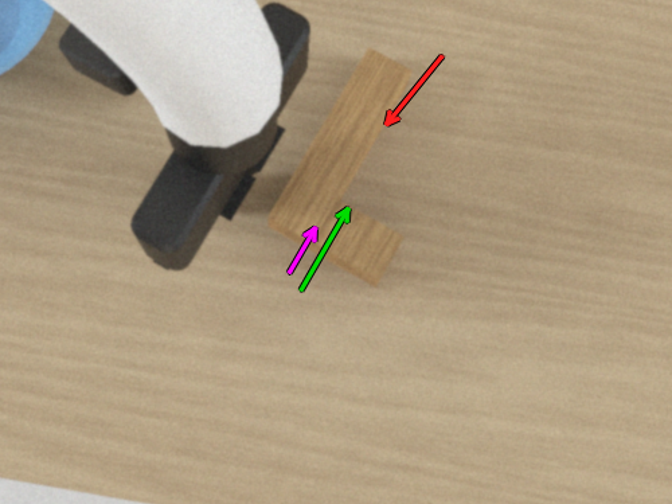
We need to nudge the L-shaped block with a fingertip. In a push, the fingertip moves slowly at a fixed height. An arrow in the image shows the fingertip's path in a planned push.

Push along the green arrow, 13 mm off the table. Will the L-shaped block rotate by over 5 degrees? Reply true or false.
true
